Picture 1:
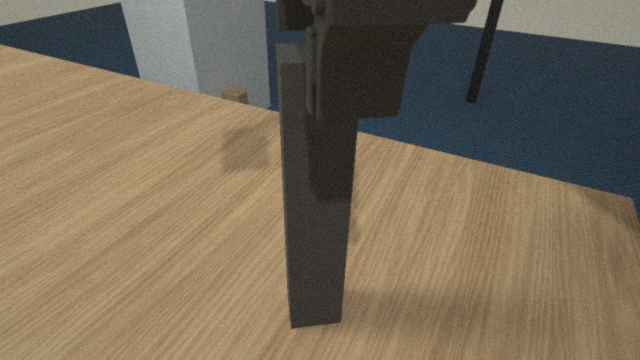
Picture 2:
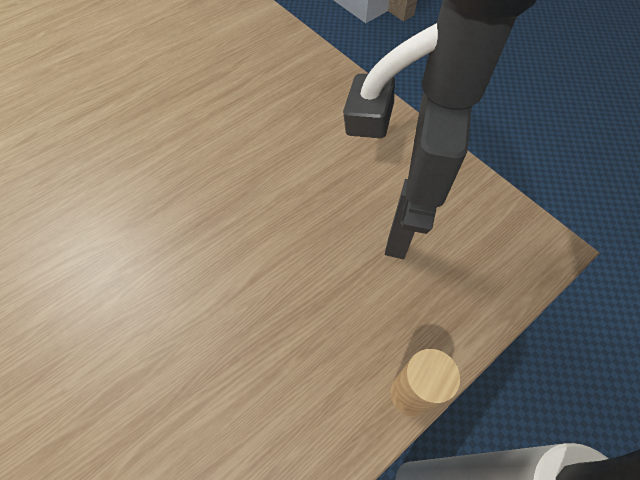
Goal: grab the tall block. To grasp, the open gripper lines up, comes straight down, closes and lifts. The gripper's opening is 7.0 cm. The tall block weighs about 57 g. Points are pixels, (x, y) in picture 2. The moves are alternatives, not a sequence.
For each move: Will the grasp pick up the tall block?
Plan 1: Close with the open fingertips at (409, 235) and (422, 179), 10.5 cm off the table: Yes.
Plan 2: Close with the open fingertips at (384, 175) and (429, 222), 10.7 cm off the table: Yes.
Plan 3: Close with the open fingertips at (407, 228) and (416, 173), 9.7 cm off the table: Yes.
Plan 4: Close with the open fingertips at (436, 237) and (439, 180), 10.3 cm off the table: No.
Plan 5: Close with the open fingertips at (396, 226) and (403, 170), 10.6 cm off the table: Yes.
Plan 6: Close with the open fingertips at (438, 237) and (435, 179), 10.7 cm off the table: No.
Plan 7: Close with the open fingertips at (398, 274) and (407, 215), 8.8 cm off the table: No.
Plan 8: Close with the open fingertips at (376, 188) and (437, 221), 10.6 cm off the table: Yes.
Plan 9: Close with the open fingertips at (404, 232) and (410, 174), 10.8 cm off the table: Yes.
